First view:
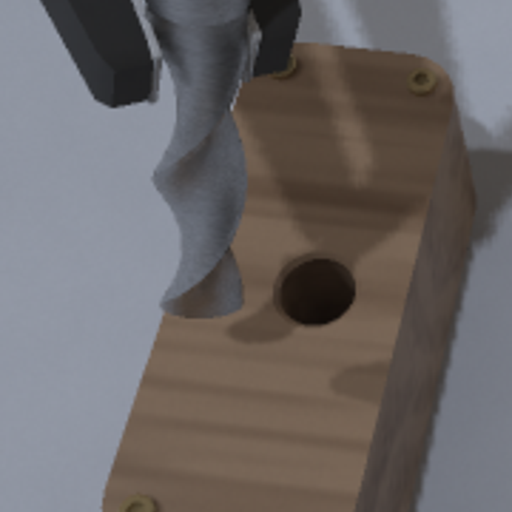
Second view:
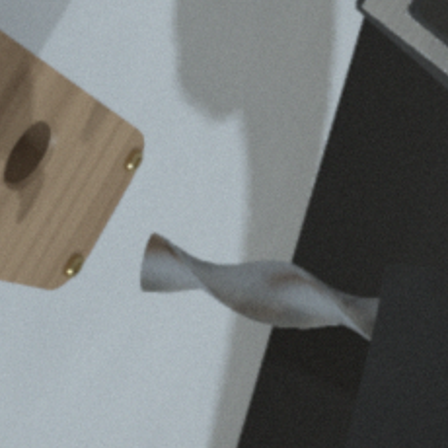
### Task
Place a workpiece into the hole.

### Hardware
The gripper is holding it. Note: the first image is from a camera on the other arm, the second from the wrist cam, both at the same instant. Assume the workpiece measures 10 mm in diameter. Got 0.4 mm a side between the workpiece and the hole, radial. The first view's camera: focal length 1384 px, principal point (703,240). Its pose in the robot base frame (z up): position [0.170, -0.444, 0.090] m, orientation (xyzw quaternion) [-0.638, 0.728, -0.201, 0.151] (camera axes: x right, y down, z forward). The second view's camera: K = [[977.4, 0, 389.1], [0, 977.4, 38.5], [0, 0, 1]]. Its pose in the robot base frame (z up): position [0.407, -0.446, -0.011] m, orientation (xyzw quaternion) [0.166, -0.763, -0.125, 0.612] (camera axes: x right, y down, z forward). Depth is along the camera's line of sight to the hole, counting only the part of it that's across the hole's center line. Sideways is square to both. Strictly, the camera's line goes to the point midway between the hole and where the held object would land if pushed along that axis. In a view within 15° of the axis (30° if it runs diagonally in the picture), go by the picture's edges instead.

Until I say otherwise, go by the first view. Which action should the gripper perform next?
Tilt the workpiece's rear end 16° left, pivoting on its leading end. Shift the workpiece 13.8 mm right and 6.4 mm farther from the camera. Then push it straight in.
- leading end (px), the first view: (202,303)
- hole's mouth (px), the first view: (316,289)
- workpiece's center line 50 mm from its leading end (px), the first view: (197,21)
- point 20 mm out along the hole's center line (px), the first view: (284,219)
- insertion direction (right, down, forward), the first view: [-0.04, 0.49, 0.87]
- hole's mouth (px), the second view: (31,154)
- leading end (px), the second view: (148,261)
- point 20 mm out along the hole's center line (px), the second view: (137,209)
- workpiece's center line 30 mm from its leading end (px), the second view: (316,302)
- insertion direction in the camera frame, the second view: [-0.89, -0.39, 0.22]
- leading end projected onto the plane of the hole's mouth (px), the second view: (45,207)
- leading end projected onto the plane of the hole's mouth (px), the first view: (244,370)
